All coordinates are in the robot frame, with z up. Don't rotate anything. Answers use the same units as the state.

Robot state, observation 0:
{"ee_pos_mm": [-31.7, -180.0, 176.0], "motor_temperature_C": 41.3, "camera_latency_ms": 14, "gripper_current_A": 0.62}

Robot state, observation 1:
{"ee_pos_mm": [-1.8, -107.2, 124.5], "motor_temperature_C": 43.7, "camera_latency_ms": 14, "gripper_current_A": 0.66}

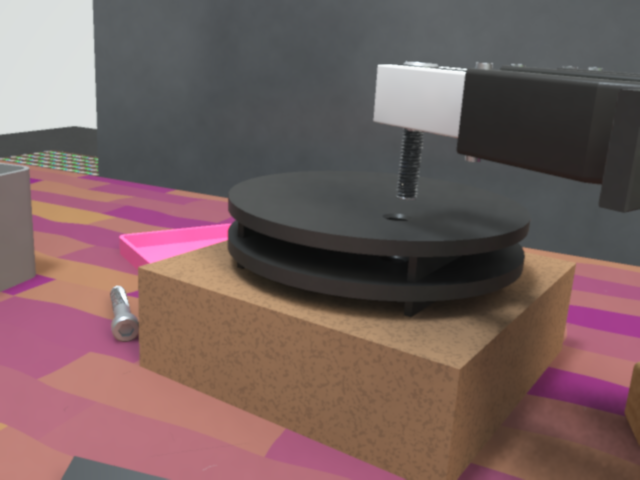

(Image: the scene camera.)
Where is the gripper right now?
[-1.8, -107.2, 124.5]

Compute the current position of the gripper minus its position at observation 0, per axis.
[29.9, 72.8, -51.5]
